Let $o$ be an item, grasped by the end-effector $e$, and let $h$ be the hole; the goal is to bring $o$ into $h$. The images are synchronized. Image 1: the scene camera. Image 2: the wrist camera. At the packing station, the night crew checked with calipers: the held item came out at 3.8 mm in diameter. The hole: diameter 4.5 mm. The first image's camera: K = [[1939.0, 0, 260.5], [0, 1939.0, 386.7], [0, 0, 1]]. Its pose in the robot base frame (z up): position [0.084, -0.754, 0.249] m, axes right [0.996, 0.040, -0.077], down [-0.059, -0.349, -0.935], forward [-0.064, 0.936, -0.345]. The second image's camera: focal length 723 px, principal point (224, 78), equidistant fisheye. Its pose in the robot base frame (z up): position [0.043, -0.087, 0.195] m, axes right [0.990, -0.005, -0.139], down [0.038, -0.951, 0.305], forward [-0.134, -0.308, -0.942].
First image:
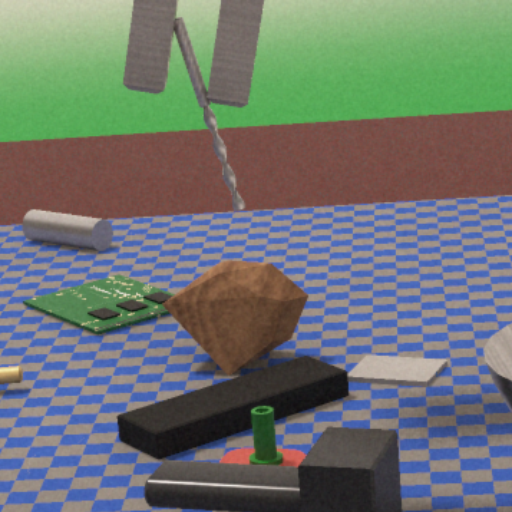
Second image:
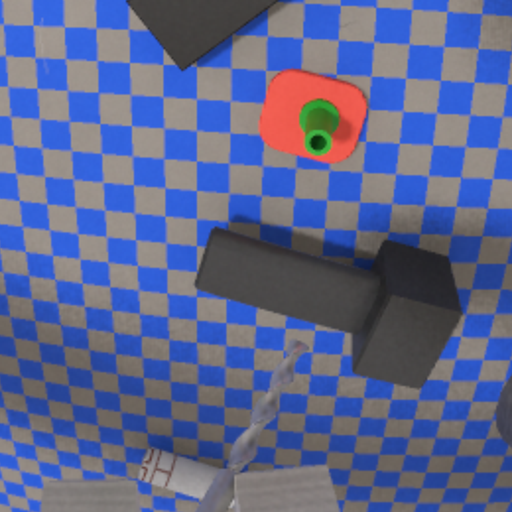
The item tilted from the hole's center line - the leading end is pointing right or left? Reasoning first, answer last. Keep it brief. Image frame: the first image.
Leading end at (239, 209)
50 mm back along its center line: (188, 55)
If it were straight, that would be at (226, 49)
The difference has a component of 37.9 px left
At about 3.3 px/mm, that's 37.9 / 3.3 = 11.5 mm
Its back end leans asin(11.5 / 50) = 13° that way, so its leading end points right
Answer: Right

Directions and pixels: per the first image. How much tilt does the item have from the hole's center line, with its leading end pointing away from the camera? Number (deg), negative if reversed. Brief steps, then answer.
If it were straight, the item would be seen about 75° from end-on
It's seen about 78° from end-on
Its back end leans 78 - 75 = 3° farther from the camera, so its leading end points closer to the camera
Answer: -3

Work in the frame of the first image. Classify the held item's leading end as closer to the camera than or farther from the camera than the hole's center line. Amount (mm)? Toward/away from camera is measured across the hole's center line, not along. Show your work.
The first image: leading end at (239, 209), hole at (262, 410)
The second image: leading end at (299, 344), hole at (318, 142)
Let g be the gap along the axis, d the offset away from the first image's camera, and s the offset to the right in the first image
s ≈ -1.8 mm
In the first image it looks 63.0 mm out along the axis: 0.93 g + 0.36 d = 63.0
In the second image it looks 36.4 mm out along the axis: 0.39 g - 0.92 d - 0.07 s = 36.4
Solving: g = 71.3 mm, d = -9.2 mm
Answer: 9.2 mm closer
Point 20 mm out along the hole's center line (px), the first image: (257, 352)
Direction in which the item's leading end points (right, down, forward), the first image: [0.31, 0.90, 0.30]
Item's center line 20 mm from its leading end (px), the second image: (263, 415)
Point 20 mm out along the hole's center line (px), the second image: (316, 175)
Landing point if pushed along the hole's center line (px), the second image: (312, 175)
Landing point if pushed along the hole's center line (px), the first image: (257, 421)

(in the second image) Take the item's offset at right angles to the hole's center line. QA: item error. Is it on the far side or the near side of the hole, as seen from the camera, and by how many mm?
Far side, 9.6 mm

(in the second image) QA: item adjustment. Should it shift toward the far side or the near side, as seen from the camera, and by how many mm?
Near side, 9.6 mm
